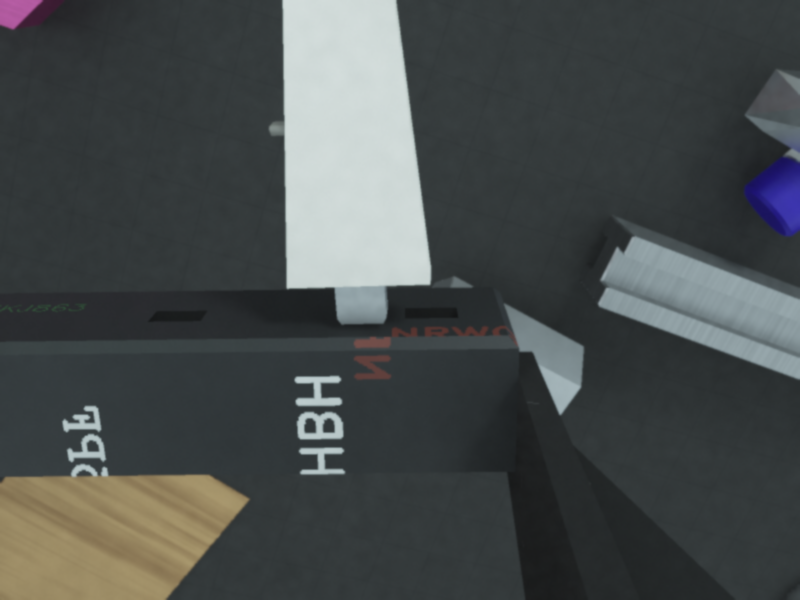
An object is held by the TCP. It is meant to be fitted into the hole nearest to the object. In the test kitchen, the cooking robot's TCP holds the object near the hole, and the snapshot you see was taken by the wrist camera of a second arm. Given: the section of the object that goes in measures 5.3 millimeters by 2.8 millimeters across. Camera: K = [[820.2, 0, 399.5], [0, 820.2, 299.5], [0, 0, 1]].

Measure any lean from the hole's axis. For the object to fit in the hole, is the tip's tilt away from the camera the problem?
Yes
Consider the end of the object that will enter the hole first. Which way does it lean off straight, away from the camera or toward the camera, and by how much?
Away from the camera, 4.8°
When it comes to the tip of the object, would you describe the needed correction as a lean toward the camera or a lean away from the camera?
Toward
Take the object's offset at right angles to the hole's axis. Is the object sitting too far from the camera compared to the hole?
No
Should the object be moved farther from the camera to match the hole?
Yes
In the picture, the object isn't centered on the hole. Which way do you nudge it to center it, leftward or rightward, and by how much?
Rightward, 7.7 mm
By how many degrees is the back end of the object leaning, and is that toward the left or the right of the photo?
1.9°, toward the left.
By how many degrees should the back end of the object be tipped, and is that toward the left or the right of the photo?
1.9°, toward the right.
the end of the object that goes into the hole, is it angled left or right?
right
